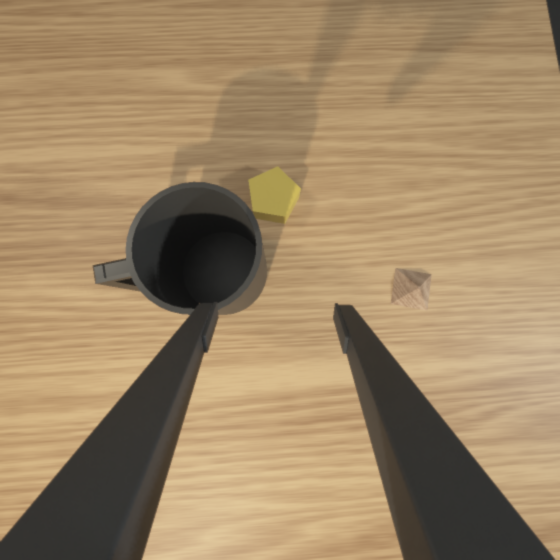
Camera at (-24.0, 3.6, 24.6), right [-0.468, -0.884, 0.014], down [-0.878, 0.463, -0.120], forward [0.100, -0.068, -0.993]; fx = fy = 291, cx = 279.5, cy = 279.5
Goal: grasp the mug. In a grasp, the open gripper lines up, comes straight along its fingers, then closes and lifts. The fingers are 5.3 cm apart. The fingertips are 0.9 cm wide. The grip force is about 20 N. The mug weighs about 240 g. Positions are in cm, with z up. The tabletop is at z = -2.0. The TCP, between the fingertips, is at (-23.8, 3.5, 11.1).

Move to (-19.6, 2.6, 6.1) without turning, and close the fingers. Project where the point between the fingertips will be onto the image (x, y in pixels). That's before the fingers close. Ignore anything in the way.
(257, 248)

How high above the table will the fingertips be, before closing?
8.1 cm

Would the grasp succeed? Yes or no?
Yes

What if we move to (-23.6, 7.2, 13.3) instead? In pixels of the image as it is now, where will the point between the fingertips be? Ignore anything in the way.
(185, 352)

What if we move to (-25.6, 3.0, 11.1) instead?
(304, 341)
